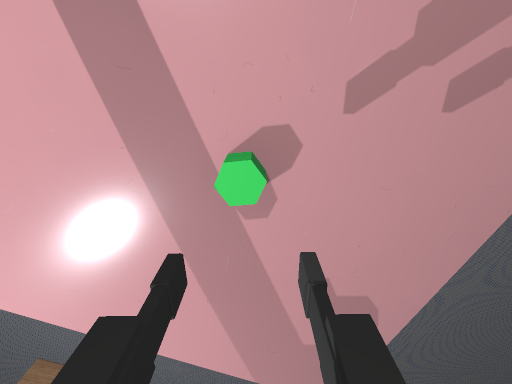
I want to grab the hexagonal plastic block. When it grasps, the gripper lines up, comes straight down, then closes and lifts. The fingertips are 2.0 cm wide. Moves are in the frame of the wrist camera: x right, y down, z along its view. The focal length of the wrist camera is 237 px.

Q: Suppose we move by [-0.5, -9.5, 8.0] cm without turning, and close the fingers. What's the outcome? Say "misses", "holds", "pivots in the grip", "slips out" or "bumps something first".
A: misses

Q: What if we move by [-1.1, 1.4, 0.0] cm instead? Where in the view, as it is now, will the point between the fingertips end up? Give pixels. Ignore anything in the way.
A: [222, 292]

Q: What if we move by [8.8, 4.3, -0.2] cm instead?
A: [394, 345]

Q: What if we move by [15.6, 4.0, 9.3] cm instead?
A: [408, 279]

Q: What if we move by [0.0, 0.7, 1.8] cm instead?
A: [243, 270]

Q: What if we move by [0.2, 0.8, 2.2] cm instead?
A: [247, 270]

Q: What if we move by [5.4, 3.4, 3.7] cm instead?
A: [318, 299]

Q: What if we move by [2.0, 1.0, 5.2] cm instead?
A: [271, 259]

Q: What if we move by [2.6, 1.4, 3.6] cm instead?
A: [280, 271]
